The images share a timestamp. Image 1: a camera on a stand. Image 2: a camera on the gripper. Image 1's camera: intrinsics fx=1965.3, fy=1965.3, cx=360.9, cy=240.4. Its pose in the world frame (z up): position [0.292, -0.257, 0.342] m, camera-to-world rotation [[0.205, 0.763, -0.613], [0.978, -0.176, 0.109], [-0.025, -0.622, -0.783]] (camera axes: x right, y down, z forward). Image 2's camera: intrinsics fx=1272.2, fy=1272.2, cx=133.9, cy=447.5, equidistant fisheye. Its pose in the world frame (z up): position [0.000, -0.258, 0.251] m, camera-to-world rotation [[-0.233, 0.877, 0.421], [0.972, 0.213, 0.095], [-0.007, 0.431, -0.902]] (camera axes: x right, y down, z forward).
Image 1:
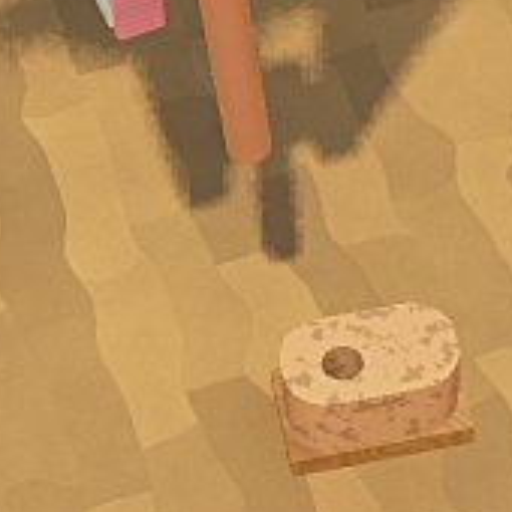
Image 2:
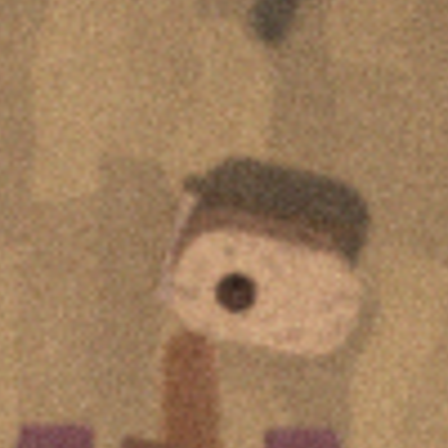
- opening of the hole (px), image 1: (342, 363)
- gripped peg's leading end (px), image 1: (249, 147)
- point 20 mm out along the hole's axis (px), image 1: (339, 303)
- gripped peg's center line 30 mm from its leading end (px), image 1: (227, 21)
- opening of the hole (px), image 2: (236, 292)
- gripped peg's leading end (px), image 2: (189, 357)
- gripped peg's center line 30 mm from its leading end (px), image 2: (190, 434)
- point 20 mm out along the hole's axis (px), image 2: (244, 329)
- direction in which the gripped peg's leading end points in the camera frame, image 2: [0.04, -0.38, 0.93]
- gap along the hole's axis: 60.2 mm
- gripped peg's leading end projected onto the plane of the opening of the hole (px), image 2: (178, 240)
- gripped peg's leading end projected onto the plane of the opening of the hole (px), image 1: (270, 345)

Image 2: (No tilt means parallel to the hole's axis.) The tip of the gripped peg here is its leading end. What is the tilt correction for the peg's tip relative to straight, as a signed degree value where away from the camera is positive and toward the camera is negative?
-4°

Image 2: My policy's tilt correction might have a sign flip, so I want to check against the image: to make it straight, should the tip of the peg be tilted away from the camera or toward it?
The tip should be tilted toward the camera.

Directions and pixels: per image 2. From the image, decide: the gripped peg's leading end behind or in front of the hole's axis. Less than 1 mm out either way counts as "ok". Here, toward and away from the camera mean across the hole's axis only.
in front

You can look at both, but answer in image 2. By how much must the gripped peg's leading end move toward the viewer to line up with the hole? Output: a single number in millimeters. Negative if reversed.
-12.1

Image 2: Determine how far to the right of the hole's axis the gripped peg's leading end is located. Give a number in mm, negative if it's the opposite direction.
-9.2

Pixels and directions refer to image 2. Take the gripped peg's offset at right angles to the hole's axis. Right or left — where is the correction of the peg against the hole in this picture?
Right

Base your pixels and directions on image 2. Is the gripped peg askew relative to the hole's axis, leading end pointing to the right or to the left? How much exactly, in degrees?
right, 1°

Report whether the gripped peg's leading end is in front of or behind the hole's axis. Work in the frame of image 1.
behind

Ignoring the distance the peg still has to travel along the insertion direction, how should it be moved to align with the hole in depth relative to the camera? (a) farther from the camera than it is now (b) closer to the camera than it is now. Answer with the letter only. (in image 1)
b
